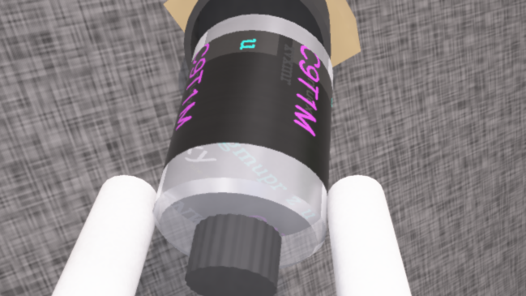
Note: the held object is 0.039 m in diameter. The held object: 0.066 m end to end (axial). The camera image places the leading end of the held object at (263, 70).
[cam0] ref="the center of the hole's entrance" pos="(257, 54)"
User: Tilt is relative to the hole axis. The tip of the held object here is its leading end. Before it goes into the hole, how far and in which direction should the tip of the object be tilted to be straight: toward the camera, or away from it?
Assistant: 17.9° away from the camera
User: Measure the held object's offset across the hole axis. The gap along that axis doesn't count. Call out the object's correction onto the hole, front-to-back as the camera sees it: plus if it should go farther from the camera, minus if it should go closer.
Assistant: +2 mm
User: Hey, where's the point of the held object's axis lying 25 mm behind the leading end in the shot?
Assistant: (253, 138)
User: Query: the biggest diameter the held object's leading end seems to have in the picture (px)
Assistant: 126
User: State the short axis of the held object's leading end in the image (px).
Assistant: 96
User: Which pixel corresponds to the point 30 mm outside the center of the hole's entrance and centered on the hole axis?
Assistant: (245, 99)
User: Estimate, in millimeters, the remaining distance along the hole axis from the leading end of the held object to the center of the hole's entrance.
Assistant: 14 mm
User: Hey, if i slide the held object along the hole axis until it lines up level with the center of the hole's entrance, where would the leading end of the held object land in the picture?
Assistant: (267, 50)
